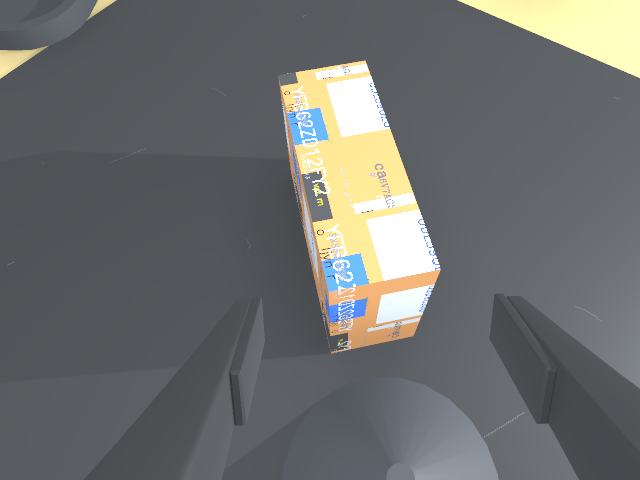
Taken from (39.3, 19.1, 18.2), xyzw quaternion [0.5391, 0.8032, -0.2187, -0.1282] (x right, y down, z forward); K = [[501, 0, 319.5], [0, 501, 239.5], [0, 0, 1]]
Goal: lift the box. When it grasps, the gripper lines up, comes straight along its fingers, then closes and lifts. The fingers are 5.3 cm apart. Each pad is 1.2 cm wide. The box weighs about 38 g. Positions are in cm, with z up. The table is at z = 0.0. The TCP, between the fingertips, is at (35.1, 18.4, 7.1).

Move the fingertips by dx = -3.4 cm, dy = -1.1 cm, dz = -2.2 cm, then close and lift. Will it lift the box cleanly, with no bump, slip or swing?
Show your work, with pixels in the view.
Open fingertips: (288, 234) and (461, 231)
Their height above the table: 4.9 cm
Way in: clear.
The fingers overlap it by 2.1 cm from their tips.
Width at the pads: 3.6 cm
Once gripped, the pads press on it head-on.
Weight: about 38 g
Center of mass: (347, 209)
The pads can hold that.
Answer: Yes.

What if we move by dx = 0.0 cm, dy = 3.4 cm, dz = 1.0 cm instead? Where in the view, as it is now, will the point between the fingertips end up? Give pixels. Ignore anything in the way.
(542, 360)

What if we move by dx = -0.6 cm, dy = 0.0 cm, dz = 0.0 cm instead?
(384, 296)

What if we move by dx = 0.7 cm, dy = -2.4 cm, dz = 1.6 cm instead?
(264, 280)

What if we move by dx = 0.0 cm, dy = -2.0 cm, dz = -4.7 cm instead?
(309, 347)

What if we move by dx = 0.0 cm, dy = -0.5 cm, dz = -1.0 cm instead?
(354, 324)

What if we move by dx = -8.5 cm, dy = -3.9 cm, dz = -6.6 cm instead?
(346, 169)

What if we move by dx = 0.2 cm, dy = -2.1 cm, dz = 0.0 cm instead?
(291, 293)

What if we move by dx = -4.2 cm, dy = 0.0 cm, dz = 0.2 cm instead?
(430, 176)
